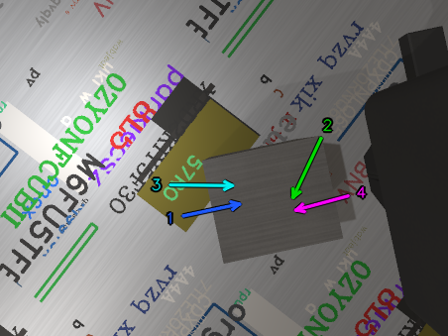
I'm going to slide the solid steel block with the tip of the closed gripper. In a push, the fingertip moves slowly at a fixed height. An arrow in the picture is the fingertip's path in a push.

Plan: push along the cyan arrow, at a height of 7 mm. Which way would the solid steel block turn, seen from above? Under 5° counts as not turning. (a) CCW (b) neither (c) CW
b
